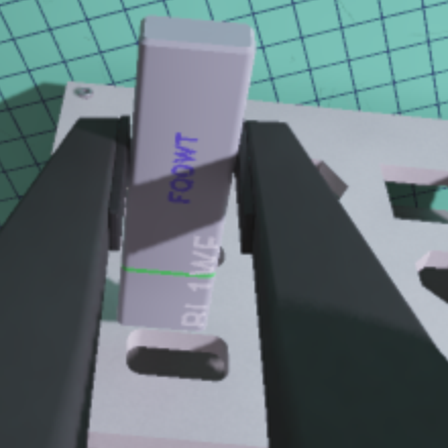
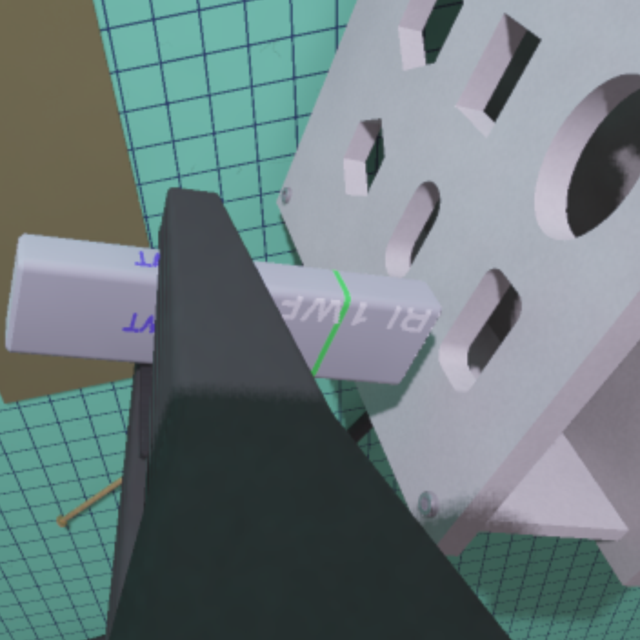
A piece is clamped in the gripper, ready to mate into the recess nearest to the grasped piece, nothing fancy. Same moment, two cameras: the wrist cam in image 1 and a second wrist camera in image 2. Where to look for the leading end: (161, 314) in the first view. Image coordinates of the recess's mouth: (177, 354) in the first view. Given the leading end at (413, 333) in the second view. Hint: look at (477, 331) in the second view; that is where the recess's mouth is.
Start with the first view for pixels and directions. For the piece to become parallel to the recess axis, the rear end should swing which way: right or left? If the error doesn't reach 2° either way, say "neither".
neither
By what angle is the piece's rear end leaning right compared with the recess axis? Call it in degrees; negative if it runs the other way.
-1
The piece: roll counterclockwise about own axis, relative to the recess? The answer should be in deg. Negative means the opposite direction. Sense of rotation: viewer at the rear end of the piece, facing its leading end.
0
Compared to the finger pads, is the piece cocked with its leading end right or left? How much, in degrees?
4° left
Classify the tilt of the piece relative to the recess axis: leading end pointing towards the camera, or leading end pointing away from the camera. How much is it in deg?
1° away
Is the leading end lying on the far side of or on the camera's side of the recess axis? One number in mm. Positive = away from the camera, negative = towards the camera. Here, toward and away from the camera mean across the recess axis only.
2.2
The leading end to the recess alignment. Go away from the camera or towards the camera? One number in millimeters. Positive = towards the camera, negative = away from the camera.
2.2
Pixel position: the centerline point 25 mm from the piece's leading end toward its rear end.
(173, 218)
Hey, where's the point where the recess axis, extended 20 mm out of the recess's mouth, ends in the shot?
(190, 283)
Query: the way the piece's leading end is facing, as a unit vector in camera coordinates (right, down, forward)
[-0.08, 0.79, 0.61]
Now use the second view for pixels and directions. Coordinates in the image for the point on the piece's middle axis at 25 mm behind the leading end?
(264, 319)
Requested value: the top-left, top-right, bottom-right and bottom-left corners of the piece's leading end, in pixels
(426, 283), (443, 310), (400, 382), (386, 355)
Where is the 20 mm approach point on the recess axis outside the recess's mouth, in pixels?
(359, 316)
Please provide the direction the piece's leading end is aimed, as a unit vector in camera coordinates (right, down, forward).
[0.97, 0.10, 0.22]
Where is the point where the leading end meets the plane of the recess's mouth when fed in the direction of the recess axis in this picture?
(457, 339)
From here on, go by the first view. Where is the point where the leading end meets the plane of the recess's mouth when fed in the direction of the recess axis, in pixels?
(157, 341)
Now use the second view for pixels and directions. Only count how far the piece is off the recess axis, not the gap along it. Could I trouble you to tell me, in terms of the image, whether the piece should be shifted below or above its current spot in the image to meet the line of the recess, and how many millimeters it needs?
Above, 1.6 mm
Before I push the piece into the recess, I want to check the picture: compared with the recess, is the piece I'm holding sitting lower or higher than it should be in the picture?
lower
